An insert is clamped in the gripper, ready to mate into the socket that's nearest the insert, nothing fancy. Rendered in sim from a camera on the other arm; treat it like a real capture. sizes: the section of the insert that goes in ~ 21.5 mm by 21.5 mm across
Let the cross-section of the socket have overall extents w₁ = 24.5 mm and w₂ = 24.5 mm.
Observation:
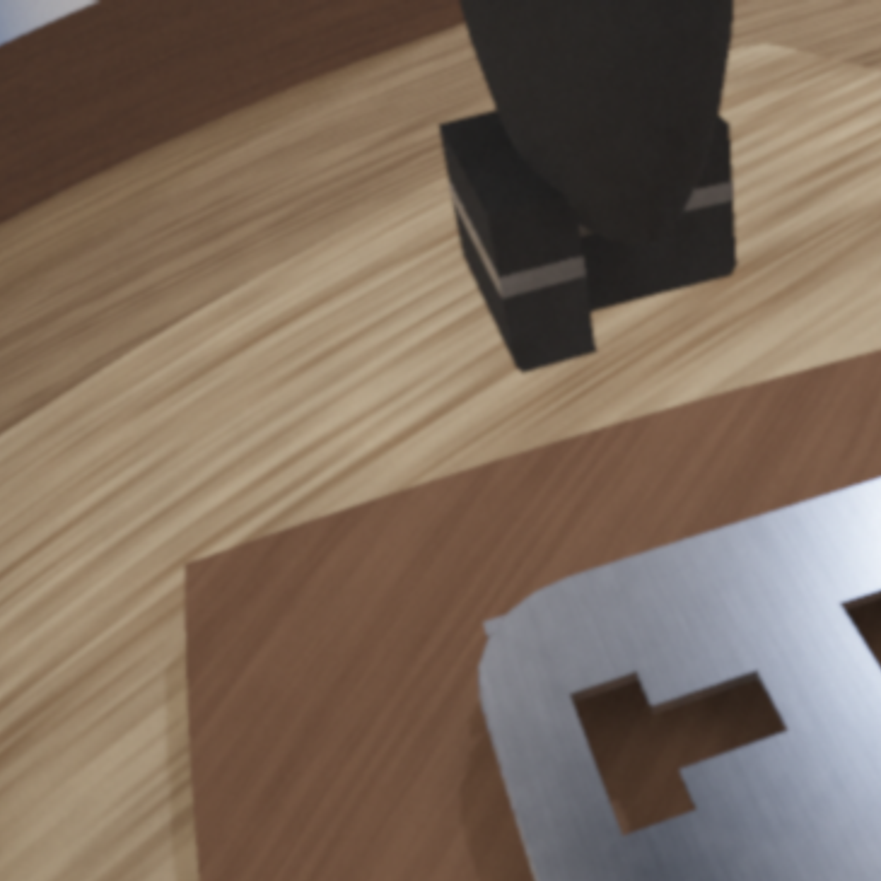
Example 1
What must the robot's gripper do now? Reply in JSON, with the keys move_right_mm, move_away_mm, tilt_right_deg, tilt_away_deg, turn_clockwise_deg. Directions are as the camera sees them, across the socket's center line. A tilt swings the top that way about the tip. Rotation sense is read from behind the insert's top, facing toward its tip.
{"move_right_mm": -0.4, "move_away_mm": 3.4, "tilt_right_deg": -2, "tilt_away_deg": 0, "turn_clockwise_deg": 2}

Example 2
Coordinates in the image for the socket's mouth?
(684, 730)

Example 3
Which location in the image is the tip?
(606, 284)

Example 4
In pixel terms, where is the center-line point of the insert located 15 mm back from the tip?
(587, 127)

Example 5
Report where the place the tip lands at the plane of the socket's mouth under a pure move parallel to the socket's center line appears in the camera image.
(691, 750)
